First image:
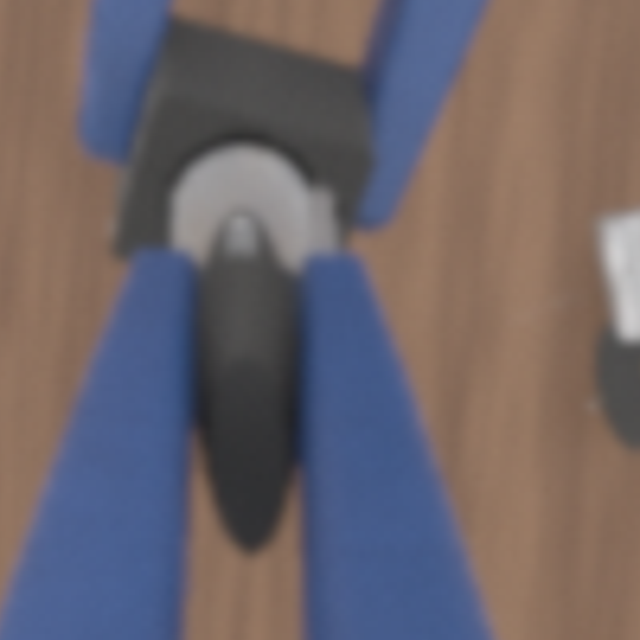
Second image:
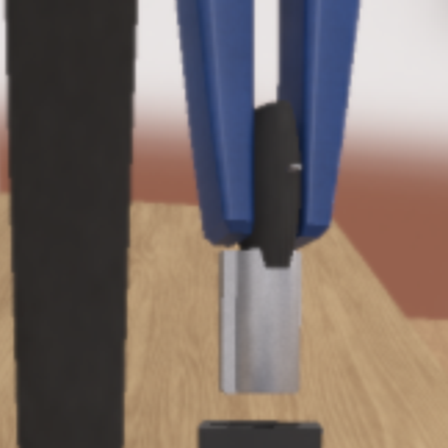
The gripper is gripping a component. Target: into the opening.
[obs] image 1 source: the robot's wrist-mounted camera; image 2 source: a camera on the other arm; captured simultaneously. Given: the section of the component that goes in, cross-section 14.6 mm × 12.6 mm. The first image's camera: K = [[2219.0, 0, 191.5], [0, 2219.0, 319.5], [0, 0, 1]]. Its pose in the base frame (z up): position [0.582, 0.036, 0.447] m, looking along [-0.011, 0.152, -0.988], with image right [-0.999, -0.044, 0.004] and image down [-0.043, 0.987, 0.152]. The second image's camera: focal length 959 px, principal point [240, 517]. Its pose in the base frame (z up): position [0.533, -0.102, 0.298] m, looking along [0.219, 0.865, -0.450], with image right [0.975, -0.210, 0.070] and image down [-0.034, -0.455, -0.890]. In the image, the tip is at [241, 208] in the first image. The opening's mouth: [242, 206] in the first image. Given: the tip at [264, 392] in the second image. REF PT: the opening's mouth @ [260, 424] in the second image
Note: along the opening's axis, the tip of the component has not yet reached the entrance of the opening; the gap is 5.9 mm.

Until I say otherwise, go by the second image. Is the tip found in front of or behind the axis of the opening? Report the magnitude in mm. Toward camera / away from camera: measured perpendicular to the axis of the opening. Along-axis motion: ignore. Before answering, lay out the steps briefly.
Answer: The second image: tip at [264, 392], opening at [260, 424]
The first image: tip at [241, 208], opening at [242, 206]
Let g be the gap along the axis, d the offset away from the second image's camera, and s the offset to the right in the second image
s ≈ 0.8 mm
In the second image it looks 5.7 mm out along the axis: 1.0 g + 0.08 d = 5.7
In the first image it looks 0.2 mm out along the axis: 0.39 g + 0.87 d - 0.29 s = 0.2
Solving: g = 5.9 mm, d = -2.1 mm
So: In front, 2.1 mm
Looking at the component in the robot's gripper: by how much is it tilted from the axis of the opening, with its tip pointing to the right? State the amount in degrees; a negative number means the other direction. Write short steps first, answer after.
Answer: Tip at [264, 392]
30 mm back along its center line: [266, 218]
If it were straight, that would be at [266, 218]
The difference has a component of 0.0 px to the right
At about 5.74 px/mm, that's 0.0 / 5.74 = 0.0 mm
Its back end leans asin(0.0 / 30) = 0° that way
So: 0
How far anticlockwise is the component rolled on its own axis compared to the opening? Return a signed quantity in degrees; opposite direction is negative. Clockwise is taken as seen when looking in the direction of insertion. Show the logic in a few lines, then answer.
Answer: Across its tip, its midline runs from [227, 392] to [300, 392]
Matched to the opening, that would run from [226, 392] to [303, 392]
So it's rolled about 19° anticlockwise
So: +19
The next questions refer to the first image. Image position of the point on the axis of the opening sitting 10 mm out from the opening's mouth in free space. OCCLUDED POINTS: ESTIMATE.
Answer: [243, 248]
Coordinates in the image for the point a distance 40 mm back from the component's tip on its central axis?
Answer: [247, 411]
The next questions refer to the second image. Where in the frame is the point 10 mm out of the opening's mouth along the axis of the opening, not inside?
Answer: [260, 368]
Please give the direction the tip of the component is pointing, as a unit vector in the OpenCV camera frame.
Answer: [-0.01, 0.98, 0.17]
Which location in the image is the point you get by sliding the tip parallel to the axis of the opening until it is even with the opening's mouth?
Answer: [264, 425]
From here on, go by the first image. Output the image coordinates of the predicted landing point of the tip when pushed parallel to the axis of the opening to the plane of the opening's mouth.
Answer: [241, 184]
